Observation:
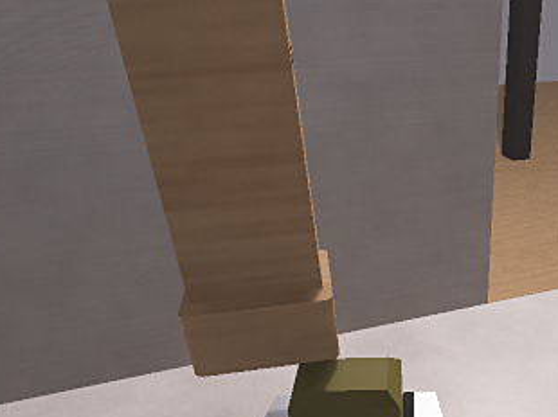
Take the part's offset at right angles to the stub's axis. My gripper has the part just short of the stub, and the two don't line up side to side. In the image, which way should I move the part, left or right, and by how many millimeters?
Right, 8.7 mm
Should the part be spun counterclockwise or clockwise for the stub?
Clockwise
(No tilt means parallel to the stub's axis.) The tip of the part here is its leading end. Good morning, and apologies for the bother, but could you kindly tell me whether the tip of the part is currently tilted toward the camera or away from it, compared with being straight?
Toward
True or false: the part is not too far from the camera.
False
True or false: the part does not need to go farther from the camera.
True
